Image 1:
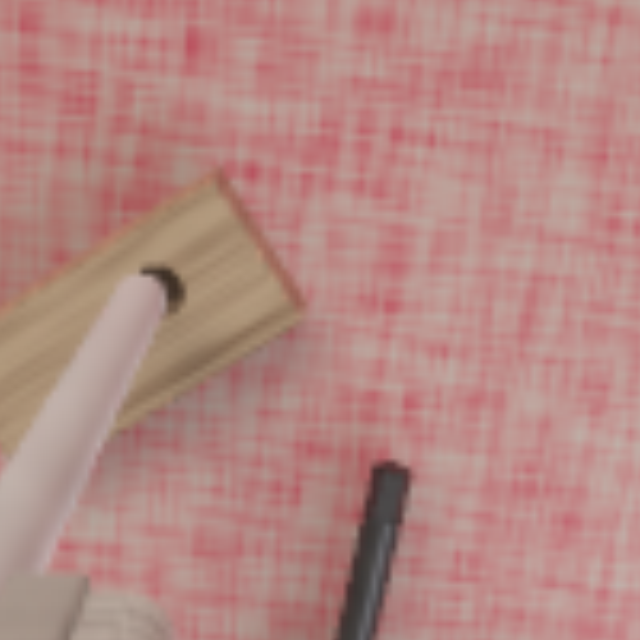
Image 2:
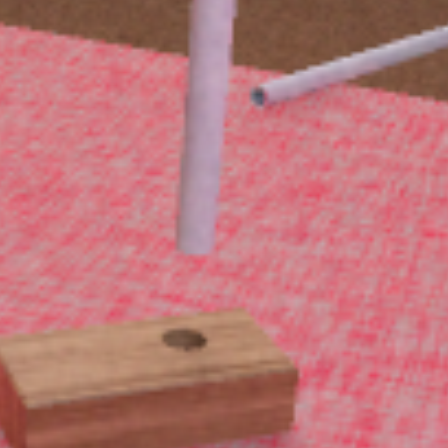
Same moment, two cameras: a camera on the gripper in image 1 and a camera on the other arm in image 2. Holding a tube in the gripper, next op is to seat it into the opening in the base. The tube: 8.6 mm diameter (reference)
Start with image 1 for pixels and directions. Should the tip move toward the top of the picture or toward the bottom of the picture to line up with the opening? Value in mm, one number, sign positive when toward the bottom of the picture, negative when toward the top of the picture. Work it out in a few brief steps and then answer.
Tip at (140, 298), opening at (156, 293)
Gap along the axis ≈ 20.8 mm
Pushed straight in, it lands at (155, 271)
Its miss has a component of 21.5 px toward the top of the picture
Scale that way ≈ 5.48 px/mm
Offset = 21.5 / 5.48 = 3.9 mm
Final answer: 3.9
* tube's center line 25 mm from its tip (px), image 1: (119, 337)
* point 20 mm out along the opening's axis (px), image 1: (142, 320)
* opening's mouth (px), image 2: (184, 338)
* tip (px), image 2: (194, 247)
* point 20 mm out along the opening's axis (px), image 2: (190, 257)
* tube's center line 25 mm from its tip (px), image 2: (202, 139)
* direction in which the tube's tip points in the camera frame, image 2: [-0.10, 0.88, 0.47]
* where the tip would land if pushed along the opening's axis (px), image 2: (187, 330)
